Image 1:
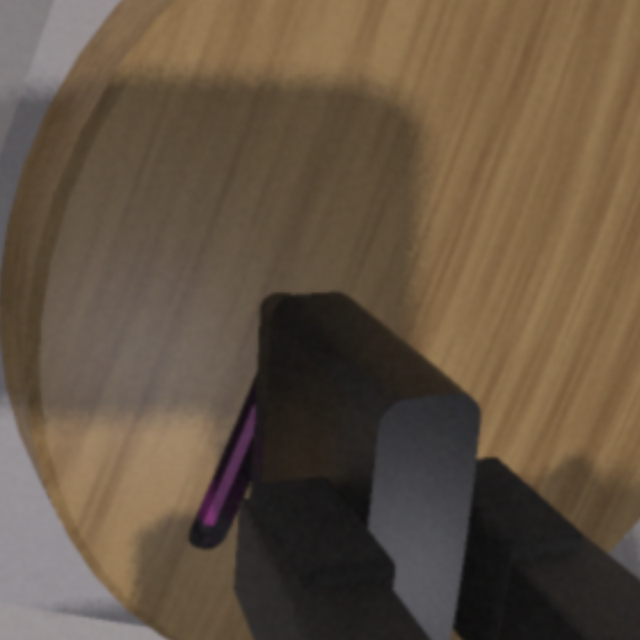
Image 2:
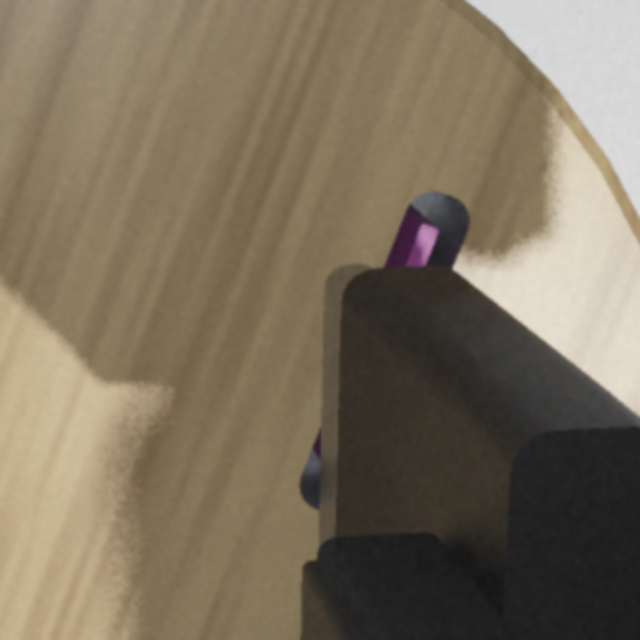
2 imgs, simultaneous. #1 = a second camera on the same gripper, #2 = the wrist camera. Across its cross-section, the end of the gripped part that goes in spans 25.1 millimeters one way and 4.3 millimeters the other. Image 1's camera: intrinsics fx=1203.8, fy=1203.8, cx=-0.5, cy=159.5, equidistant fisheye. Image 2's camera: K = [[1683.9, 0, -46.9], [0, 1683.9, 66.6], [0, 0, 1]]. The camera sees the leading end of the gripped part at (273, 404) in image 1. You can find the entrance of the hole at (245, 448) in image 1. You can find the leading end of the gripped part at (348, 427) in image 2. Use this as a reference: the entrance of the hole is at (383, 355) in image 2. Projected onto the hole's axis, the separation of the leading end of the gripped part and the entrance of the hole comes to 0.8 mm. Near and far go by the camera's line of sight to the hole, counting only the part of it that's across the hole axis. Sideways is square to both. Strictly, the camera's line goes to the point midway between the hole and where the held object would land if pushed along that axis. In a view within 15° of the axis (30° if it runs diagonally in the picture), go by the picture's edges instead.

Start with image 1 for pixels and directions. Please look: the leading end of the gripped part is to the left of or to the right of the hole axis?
Right
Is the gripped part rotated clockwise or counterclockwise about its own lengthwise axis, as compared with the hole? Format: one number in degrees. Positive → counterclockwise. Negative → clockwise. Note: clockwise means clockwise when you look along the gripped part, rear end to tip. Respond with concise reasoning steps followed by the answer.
Across its tip, its midline runs from (254, 405) to (293, 402)
Matched to the hole, that would run from (256, 399) to (291, 409)
So it's rolled about 20° counterclockwise
=> 20
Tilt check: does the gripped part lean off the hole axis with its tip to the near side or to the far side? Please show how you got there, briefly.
Tip at (273, 404)
30 mm back along its center line: (376, 532)
If it were straight, that would be at (410, 539)
The difference has a component of 26.5 px to the near side
At about 8.41 px/mm, that's 26.5 / 8.41 = 3.2 mm
Its rear end leans asin(3.2 / 30) = 6° that way, so its tip points to the far side
=> Far side
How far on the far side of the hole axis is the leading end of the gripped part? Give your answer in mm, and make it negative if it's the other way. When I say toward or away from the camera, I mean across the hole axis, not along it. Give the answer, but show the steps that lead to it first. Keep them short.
Image 1: tip at (273, 404), hole at (245, 448)
Image 2: tip at (348, 427), hole at (383, 355)
Let g be the gap along the axis, d the offset away from image 1's camera, and s the offset to the right in image 1
s ≈ 5.4 mm
In image 1 it looks -1.5 mm out along the axis: 0.57 g + 0.82 d - 0.03 s = -1.5
In image 2 it looks 2.9 mm out along the axis: 0.37 g - 0.92 d + 0.11 s = 2.9
Solving: g = 0.8 mm, d = -2.2 mm
=> -2.2
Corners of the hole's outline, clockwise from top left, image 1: (271, 336), (308, 346), (220, 551), (182, 545)
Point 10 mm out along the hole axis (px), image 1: (282, 489)
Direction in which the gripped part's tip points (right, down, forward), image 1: [-0.08, -0.18, 0.98]
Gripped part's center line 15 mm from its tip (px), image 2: (421, 516)
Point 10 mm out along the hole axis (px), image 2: (416, 400)
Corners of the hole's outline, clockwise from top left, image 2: (416, 184), (478, 206), (351, 521), (291, 500)
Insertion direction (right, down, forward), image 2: [0.03, -0.14, 0.99]
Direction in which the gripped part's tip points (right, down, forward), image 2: [-0.08, -0.18, 0.98]
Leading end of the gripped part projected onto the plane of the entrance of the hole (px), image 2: (346, 423)
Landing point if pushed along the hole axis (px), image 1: (270, 401)
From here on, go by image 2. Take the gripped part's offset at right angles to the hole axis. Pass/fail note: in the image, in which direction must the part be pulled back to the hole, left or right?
Right
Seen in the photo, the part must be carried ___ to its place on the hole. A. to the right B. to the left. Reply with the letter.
A
